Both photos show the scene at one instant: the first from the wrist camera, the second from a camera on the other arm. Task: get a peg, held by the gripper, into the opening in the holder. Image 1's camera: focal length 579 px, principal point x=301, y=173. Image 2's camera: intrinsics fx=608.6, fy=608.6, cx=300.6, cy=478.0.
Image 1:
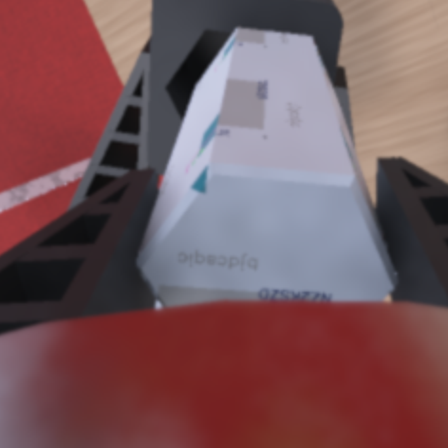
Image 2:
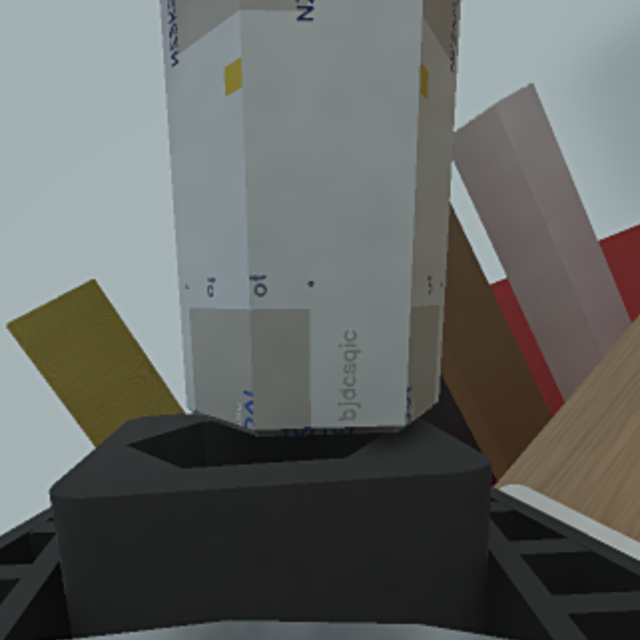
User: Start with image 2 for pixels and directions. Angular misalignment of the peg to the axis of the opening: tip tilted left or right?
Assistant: Left

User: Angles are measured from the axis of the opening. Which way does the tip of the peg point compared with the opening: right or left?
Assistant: Left

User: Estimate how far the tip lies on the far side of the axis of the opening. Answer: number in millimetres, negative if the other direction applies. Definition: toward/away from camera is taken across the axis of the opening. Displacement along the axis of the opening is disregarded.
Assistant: 3.7

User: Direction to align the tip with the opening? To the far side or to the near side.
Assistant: Near side

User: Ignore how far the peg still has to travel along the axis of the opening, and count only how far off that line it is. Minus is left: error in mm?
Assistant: 8.7 mm

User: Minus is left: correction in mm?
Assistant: -8.7 mm

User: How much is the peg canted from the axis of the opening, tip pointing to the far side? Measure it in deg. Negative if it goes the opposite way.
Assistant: 2

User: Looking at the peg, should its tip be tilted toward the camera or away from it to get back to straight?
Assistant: toward
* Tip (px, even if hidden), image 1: x=268, y=92
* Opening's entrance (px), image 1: x=237, y=96
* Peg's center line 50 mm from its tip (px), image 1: x=268, y=167
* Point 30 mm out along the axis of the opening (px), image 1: x=227, y=130
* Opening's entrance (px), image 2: x=261, y=436
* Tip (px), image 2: x=315, y=411
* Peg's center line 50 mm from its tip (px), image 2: x=313, y=53
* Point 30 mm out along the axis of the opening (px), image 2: x=248, y=232
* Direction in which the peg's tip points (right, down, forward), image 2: [0.01, 0.96, 0.29]
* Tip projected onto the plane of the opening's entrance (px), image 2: x=315, y=429
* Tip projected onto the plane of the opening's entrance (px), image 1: x=268, y=89
